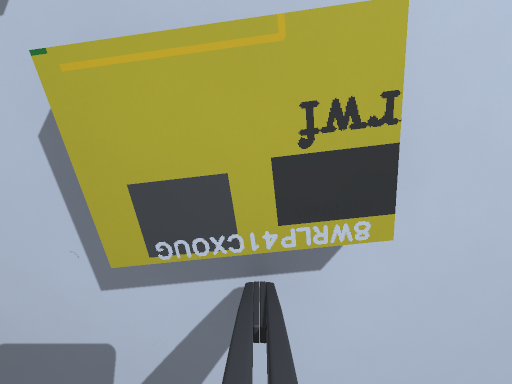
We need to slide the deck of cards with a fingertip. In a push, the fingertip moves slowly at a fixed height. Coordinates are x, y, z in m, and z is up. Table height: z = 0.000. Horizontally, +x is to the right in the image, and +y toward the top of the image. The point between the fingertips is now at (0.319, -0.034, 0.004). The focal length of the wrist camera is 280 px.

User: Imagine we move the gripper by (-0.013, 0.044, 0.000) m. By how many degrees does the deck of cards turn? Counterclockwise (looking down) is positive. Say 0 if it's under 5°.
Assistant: -11

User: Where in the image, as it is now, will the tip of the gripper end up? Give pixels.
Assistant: (221, 183)

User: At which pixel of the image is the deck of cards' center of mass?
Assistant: (235, 149)

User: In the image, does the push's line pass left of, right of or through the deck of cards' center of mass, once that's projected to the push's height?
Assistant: Left of it

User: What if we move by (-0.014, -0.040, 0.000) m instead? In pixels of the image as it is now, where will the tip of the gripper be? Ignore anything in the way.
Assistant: (228, 360)

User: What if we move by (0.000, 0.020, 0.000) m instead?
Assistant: (260, 245)

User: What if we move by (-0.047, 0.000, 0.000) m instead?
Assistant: (141, 287)
